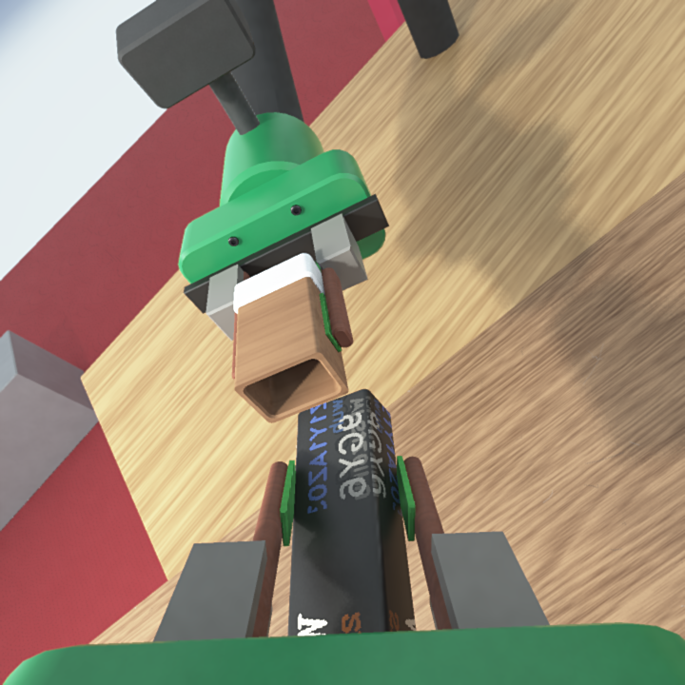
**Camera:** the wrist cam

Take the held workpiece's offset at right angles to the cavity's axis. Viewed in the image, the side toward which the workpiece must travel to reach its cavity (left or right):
Left
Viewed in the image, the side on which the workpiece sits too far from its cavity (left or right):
Right
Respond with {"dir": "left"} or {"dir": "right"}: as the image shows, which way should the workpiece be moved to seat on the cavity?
{"dir": "left"}
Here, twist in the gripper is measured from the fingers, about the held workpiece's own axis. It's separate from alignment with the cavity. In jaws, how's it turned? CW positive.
-29°
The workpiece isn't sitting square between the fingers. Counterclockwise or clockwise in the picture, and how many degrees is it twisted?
Counterclockwise, 29°
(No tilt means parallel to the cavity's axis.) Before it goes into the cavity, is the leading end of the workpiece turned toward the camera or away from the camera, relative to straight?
toward
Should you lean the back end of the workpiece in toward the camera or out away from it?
toward
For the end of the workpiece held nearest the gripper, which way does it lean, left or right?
left
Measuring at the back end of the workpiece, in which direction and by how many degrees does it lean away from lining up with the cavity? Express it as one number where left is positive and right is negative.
+6°
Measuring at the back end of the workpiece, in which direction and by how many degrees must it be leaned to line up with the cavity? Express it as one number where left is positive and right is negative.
-6°
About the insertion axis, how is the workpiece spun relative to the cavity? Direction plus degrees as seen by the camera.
CCW 6°
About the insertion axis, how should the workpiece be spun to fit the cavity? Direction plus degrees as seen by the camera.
CW 6°
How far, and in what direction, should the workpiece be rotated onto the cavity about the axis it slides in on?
6 degrees clockwise
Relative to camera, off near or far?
Far
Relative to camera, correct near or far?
Near
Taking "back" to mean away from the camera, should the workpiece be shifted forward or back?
forward
